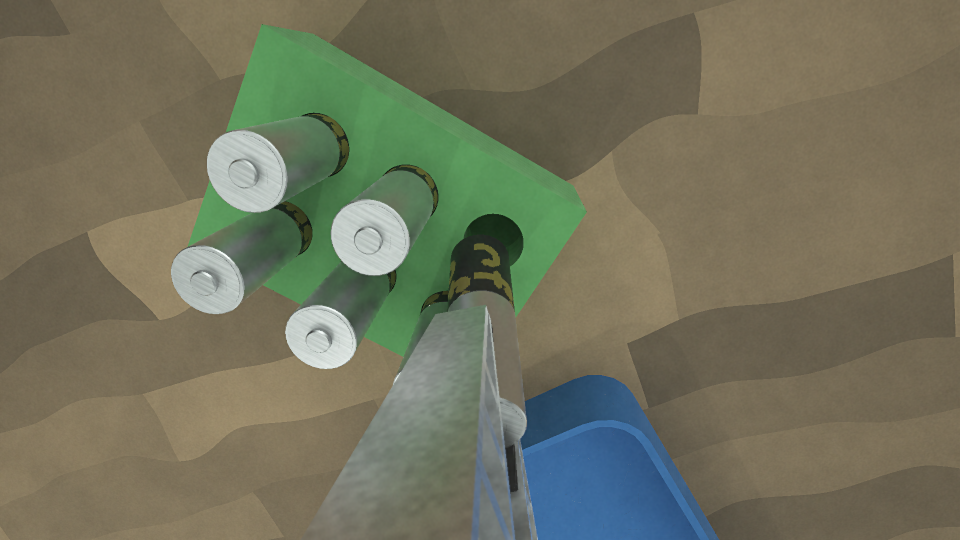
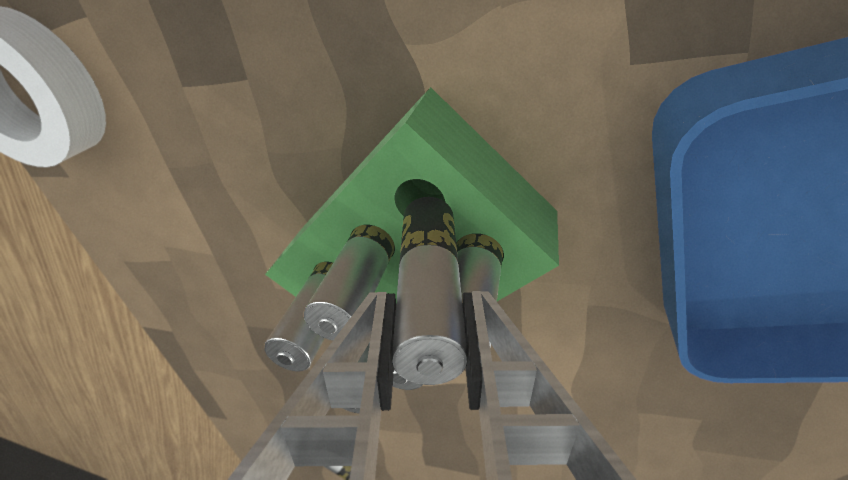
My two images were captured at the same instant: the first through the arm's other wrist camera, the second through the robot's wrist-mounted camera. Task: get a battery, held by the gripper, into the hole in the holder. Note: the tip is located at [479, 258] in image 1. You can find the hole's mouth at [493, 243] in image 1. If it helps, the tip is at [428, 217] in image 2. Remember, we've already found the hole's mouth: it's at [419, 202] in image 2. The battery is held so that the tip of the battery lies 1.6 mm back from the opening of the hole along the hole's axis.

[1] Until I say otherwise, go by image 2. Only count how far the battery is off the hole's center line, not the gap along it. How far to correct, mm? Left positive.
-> 4 mm
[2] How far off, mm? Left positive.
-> -4 mm
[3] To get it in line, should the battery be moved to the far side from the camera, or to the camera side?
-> To the camera side, 3 mm.
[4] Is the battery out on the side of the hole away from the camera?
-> Yes
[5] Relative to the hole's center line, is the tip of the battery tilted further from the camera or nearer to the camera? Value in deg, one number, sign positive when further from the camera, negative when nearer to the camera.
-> 6
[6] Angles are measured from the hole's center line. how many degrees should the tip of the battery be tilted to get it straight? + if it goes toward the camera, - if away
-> +6°
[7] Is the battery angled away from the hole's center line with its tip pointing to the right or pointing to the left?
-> Left
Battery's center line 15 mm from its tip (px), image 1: [480, 295]
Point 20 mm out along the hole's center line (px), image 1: [489, 274]
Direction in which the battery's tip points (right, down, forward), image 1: [0.00, -0.56, 0.83]
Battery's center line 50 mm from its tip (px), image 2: [429, 362]
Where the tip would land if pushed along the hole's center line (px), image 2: [429, 214]
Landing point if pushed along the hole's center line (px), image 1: [480, 256]
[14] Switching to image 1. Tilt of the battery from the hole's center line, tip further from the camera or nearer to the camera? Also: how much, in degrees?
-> Nearer, 12 degrees
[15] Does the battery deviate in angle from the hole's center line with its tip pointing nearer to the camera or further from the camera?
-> Nearer
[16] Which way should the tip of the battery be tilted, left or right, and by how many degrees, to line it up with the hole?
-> Right, 6 degrees
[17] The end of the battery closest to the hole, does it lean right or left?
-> It leans left.
